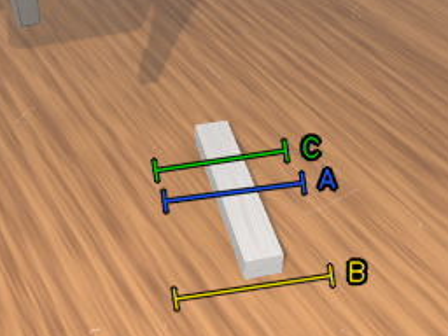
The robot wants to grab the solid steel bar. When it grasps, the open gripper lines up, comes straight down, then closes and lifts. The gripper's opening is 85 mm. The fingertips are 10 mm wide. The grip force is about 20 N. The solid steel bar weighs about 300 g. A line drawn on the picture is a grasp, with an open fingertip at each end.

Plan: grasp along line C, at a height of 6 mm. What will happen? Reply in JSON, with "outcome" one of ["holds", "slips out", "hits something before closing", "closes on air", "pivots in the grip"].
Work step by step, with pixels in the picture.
Open fingertips: [155, 170] and [285, 150]
Way in: clear.
The fingers overlap it by 9 mm from their tips.
Width at the pads: 21 mm
Once gripped, the pads press on it head-on.
Weight: about 300 g
Center of mass: [234, 192], 33 mm horizontally from the middle of where it's gripped
The pads can hold that.
Answer: {"outcome": "holds"}
